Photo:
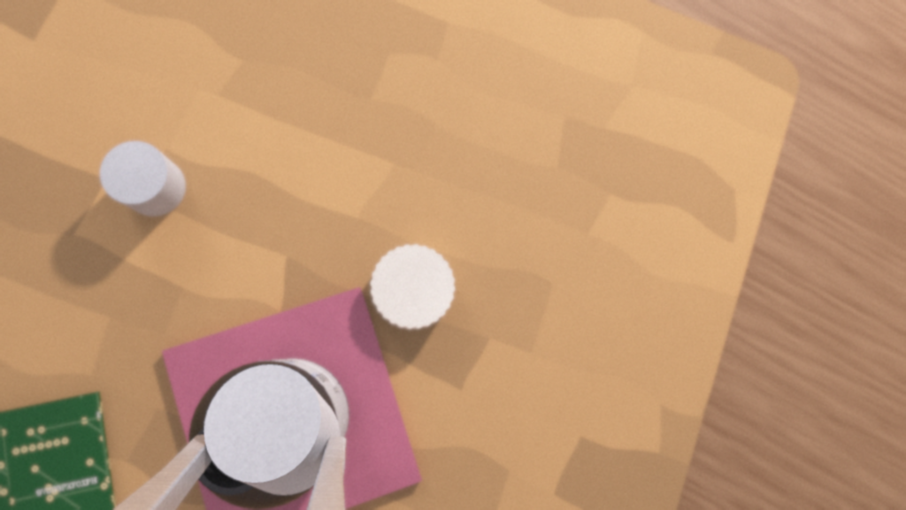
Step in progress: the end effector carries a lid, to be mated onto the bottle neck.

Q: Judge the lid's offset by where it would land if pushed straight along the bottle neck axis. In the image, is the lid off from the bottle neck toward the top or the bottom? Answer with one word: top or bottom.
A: top

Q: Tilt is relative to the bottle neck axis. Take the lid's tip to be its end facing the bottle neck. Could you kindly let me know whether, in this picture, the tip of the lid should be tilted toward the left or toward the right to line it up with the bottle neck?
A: The tip should be tilted toward the left.

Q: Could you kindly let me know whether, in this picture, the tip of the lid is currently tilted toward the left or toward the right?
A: The tip is tilted toward the right.

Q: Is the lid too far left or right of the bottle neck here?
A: right

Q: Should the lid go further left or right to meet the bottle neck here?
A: left

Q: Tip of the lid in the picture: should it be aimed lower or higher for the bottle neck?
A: higher
